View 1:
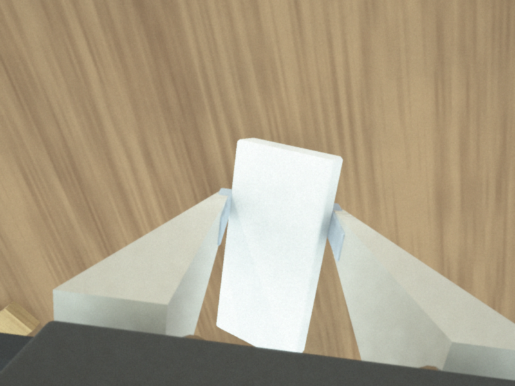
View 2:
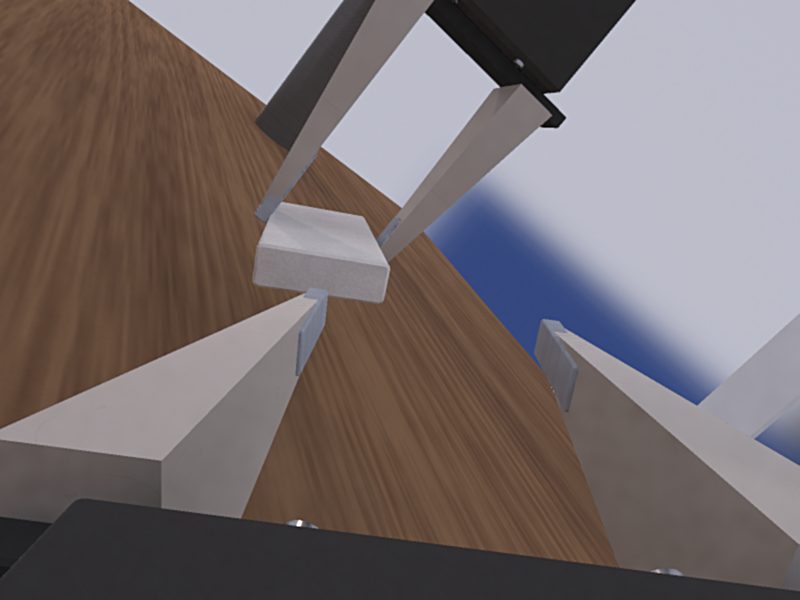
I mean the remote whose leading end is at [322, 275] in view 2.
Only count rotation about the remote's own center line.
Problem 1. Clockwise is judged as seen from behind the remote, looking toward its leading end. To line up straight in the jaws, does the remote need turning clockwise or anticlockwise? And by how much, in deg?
28 degrees anticlockwise

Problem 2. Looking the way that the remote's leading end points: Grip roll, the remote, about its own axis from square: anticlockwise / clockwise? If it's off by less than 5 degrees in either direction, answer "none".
Clockwise

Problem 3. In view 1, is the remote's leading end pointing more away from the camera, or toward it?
Away

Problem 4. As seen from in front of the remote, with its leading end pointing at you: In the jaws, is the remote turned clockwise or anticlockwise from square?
Anticlockwise

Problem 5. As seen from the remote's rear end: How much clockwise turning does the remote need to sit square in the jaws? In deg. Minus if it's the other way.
-28
